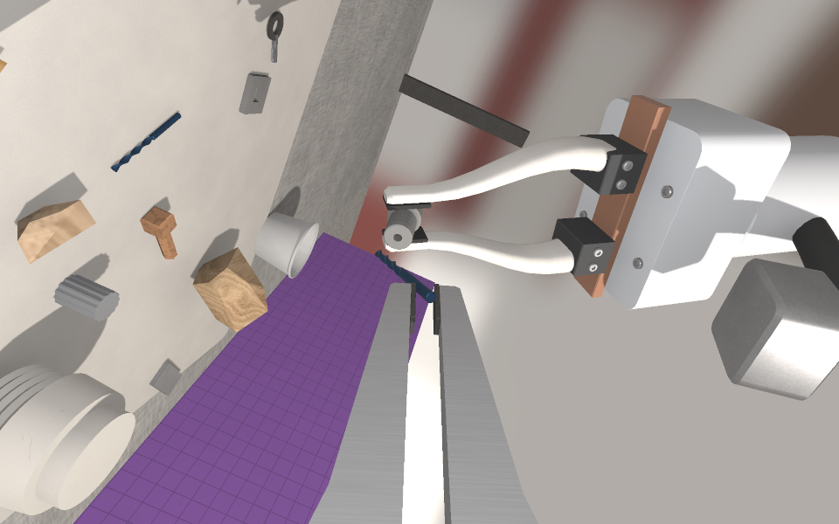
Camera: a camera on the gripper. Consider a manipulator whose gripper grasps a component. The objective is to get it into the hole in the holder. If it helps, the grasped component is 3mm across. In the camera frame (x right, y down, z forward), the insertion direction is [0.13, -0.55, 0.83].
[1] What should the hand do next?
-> Swing the component's rear end 21.7° left and 26.2° away from the camera, pivoting on its leading end. Move the component 4.8 mm right and 3.2 mm towards the camera. Then slide it straight in.
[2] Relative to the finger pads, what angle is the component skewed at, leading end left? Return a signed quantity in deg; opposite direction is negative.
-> 21.1
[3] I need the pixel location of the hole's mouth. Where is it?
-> [397, 237]
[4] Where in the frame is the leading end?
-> [378, 252]
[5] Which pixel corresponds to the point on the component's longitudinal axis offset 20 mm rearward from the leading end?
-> [396, 268]
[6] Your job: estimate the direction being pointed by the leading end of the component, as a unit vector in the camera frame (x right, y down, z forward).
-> [-0.37, -0.27, 0.89]
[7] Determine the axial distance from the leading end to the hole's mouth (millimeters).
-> 8.7
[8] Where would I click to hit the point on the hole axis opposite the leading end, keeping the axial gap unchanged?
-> [393, 250]
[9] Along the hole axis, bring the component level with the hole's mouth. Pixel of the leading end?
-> [383, 240]
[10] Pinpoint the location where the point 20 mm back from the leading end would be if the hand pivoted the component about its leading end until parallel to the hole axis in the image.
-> [365, 285]
